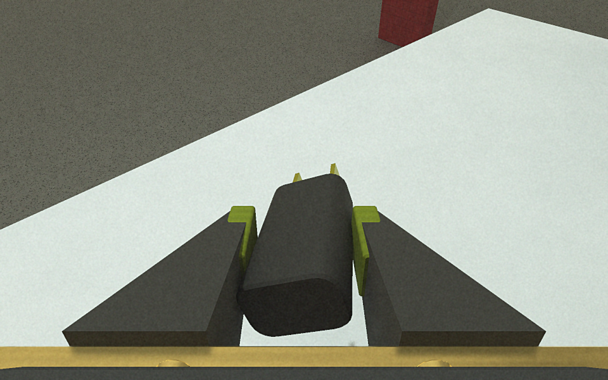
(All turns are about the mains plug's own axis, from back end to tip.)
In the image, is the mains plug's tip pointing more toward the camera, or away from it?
away
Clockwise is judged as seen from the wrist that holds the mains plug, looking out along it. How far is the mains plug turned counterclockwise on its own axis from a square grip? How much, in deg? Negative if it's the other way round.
20
